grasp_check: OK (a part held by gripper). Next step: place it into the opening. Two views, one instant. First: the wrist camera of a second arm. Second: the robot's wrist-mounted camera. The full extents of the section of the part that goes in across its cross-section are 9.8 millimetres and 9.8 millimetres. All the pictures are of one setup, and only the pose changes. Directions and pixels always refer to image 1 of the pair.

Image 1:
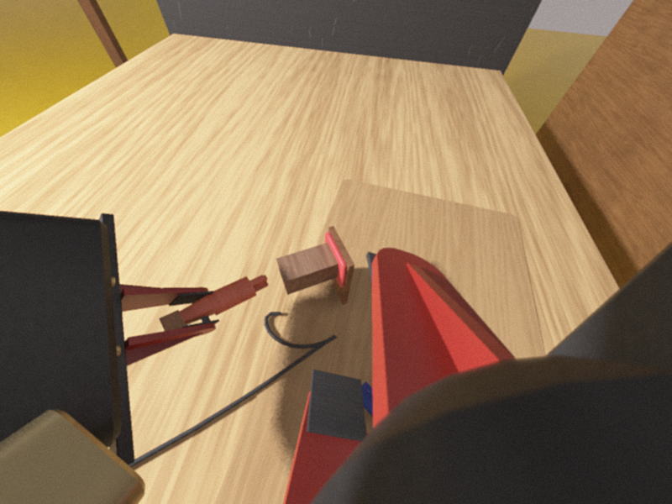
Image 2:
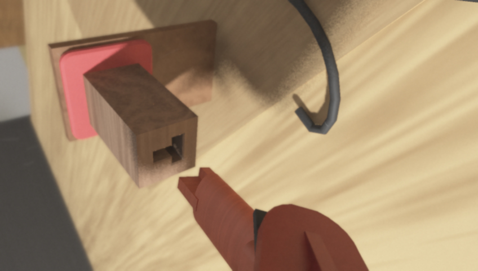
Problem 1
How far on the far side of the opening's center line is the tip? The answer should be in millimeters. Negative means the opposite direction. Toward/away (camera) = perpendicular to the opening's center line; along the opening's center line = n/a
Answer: 3.5

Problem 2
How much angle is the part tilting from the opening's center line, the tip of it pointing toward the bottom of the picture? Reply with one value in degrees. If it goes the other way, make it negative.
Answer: -7.4
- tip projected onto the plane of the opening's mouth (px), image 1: (280, 274)
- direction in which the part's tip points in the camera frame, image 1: [0.77, -0.38, 0.52]
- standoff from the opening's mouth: 11.5 mm

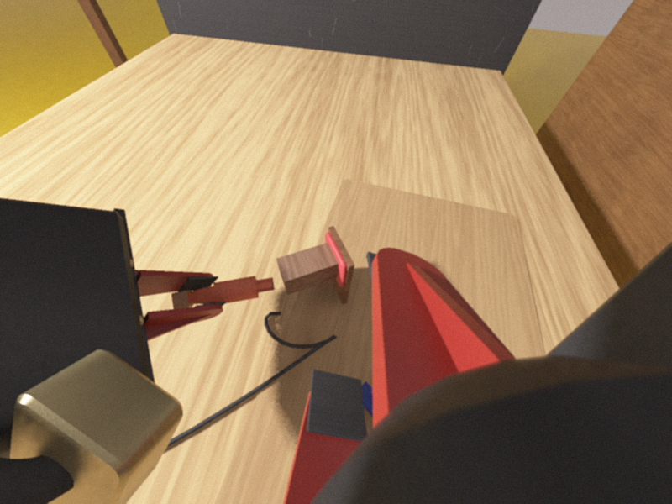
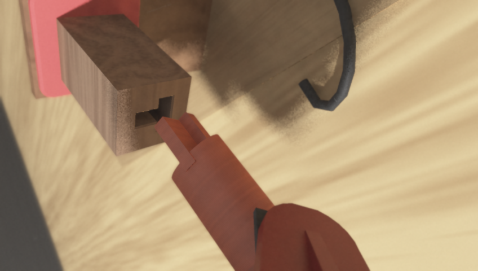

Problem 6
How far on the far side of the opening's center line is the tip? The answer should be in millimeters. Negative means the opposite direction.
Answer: -1.4

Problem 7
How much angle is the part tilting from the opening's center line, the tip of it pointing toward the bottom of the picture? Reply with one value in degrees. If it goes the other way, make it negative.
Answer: 8.8
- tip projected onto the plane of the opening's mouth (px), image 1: (283, 280)
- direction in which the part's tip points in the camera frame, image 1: [0.98, -0.16, 0.11]
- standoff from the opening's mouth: 7.8 mm

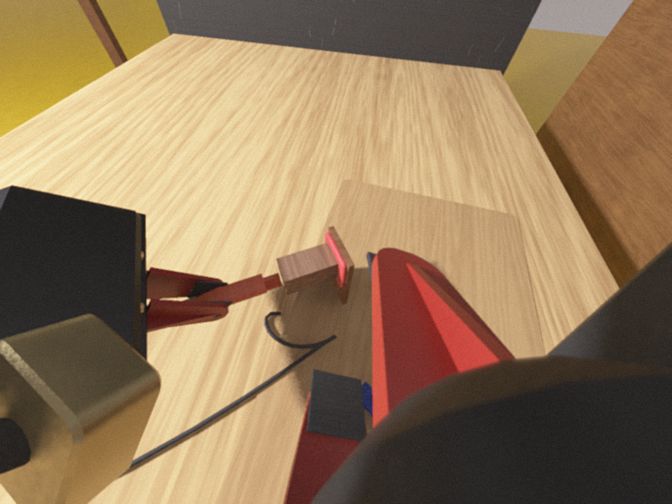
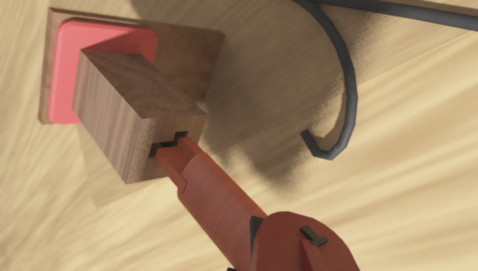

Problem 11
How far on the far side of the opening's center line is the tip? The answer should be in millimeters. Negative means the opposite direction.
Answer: 0.0

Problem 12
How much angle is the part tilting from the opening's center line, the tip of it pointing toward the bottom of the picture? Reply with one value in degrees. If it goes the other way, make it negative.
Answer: 0.0
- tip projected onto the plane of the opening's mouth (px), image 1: (281, 277)
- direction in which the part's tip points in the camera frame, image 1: [0.92, -0.30, 0.26]
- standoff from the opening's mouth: 1.4 mm

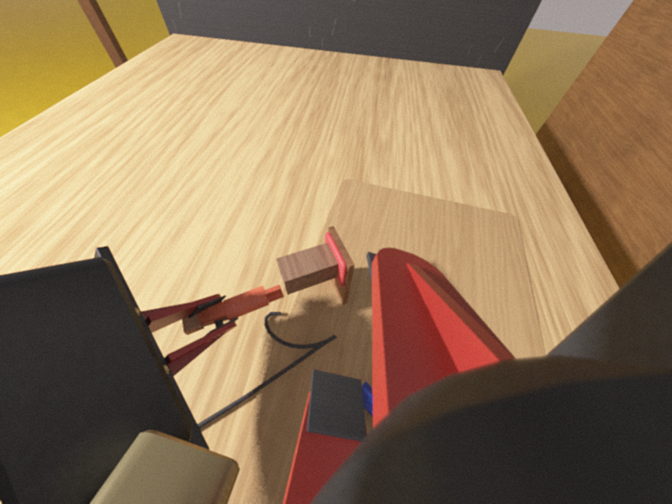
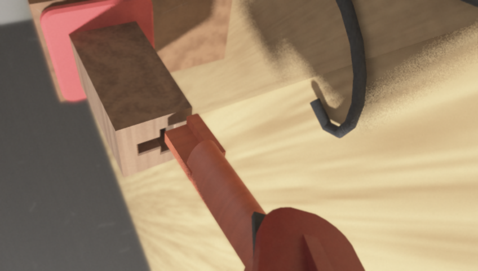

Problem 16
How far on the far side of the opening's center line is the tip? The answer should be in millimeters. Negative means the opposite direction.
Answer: 1.8

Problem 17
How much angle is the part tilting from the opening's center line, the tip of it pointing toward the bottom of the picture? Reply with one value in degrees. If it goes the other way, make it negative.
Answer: -2.3
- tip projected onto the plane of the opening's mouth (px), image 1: (285, 287)
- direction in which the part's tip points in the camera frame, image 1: [0.91, -0.34, 0.24]
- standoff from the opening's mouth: 3.1 mm

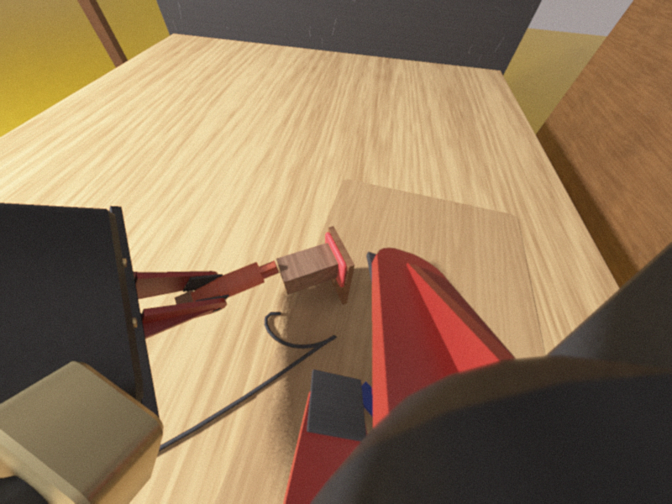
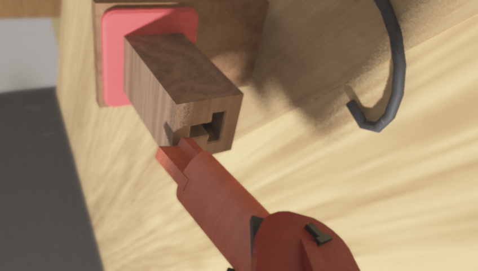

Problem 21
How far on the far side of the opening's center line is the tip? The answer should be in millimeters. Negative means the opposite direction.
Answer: -8.0

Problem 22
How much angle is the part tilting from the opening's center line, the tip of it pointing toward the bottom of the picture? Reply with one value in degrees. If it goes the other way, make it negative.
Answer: -4.6
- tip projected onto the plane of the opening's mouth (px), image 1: (278, 265)
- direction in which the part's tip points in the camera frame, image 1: [0.91, -0.38, 0.18]
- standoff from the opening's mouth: 1.4 mm

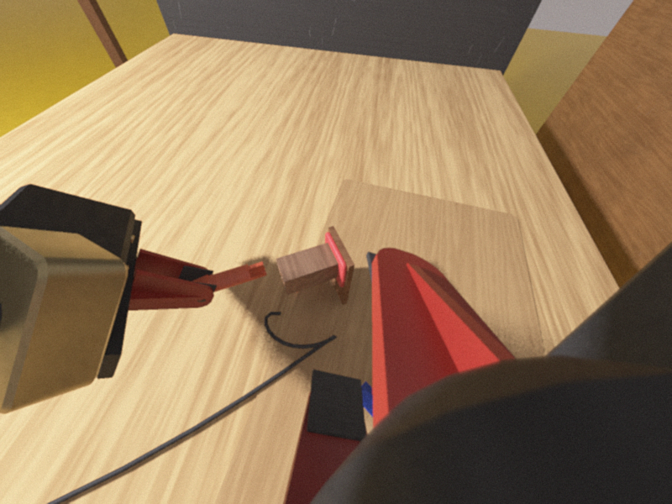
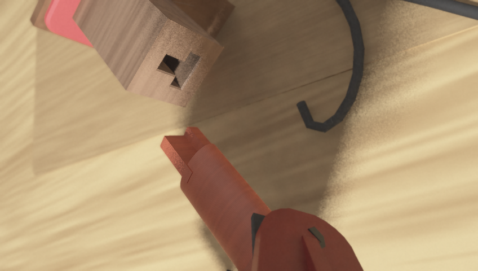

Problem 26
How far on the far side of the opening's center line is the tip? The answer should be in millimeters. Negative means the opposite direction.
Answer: 12.3

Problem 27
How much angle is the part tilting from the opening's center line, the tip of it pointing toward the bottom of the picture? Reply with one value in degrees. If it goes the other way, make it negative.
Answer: 0.0
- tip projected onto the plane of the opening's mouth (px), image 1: (276, 263)
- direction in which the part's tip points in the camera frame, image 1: [0.92, -0.30, 0.26]
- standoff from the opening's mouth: 10.2 mm
